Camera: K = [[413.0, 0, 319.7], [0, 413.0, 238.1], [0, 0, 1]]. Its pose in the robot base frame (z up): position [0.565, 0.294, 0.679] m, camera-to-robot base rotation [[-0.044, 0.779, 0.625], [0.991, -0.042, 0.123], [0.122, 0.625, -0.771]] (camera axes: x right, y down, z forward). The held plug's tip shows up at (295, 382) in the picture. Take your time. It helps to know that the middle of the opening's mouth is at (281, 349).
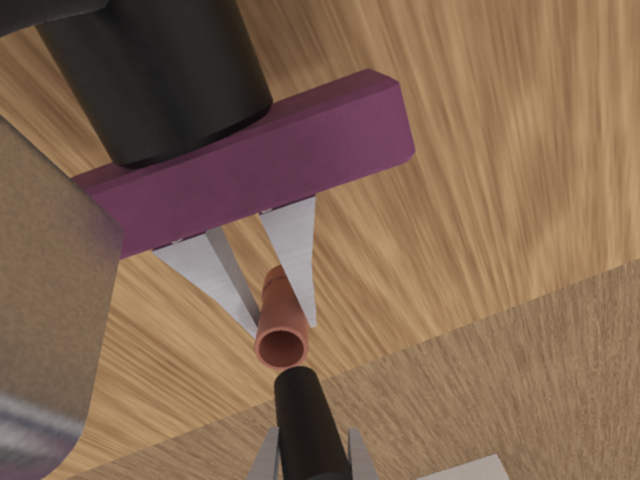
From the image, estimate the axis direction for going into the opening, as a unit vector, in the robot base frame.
[0.28, 0.11, -0.95]

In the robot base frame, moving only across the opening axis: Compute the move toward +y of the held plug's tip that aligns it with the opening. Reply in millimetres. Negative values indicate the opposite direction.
-7

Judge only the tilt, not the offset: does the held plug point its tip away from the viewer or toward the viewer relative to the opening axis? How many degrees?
Toward, 5°

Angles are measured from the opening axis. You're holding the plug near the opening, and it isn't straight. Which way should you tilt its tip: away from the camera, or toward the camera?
away

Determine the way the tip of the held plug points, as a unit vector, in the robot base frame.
[0.18, -0.10, -0.98]

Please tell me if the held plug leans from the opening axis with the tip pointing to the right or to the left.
Left

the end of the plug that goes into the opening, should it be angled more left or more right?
right

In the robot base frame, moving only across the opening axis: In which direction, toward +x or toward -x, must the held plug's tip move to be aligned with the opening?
+x

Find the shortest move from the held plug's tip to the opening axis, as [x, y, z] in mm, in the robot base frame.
[4.0, -6.7, 0.4]

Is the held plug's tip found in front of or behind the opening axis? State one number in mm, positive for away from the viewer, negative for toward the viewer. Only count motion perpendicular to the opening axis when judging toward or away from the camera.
-4

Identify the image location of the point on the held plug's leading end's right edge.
(317, 380)

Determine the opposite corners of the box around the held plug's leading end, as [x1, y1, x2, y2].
[273, 366, 317, 398]

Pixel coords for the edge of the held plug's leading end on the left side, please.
(273, 385)

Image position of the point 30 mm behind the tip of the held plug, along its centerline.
(314, 462)

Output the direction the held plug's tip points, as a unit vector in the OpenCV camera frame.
[-0.23, -0.47, 0.86]

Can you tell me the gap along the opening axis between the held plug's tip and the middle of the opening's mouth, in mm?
24 mm

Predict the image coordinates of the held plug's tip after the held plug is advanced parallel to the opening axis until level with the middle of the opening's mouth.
(297, 341)

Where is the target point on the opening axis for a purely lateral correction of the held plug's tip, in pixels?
(277, 391)

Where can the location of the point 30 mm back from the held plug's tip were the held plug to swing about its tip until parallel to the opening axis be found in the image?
(292, 457)
